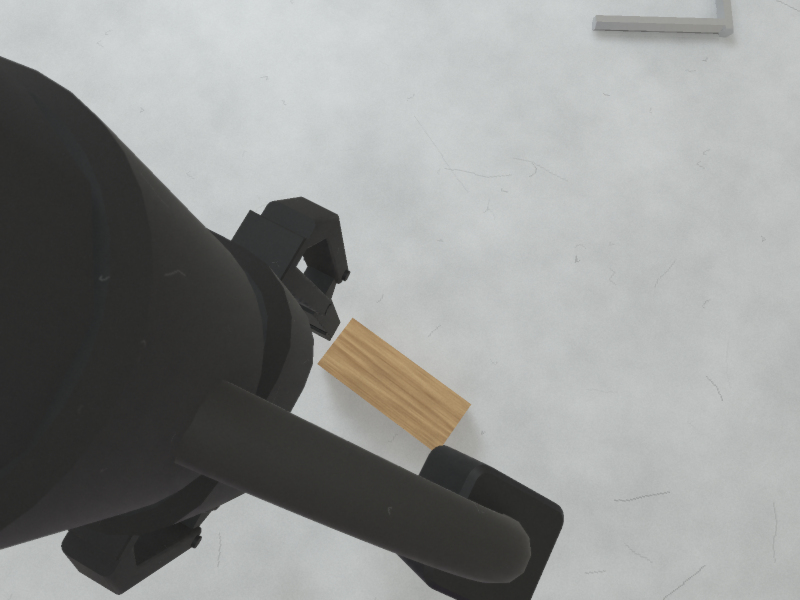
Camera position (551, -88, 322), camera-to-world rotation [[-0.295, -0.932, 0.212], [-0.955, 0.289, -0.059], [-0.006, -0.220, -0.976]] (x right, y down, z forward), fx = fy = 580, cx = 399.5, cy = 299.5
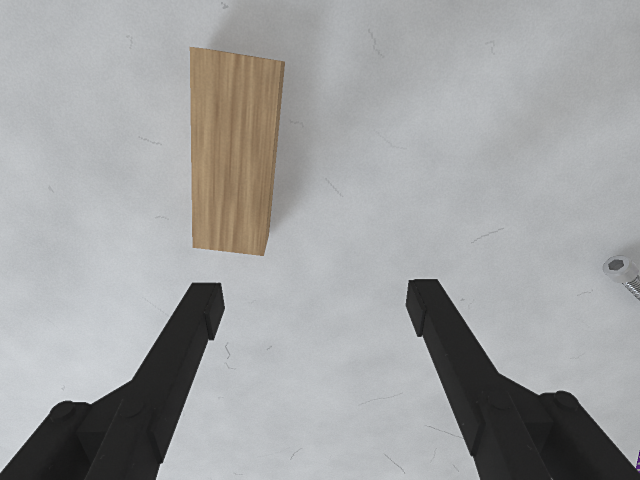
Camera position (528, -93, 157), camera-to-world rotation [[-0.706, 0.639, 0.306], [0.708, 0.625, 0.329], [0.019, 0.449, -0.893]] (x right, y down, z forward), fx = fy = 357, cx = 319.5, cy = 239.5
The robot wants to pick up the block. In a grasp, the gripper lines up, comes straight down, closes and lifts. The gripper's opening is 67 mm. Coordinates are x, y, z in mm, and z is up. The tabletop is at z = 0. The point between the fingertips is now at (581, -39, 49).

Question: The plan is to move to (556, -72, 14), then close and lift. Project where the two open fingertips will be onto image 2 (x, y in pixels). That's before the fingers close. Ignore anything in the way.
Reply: (216, 160) and (383, 159)

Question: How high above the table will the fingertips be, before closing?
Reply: 14 mm

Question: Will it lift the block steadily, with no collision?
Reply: No

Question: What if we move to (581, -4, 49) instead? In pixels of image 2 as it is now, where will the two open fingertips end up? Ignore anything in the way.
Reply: (294, 346) and (462, 343)

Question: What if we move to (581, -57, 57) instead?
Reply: (174, 278) and (378, 275)

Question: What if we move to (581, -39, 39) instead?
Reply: (228, 280) and (400, 278)
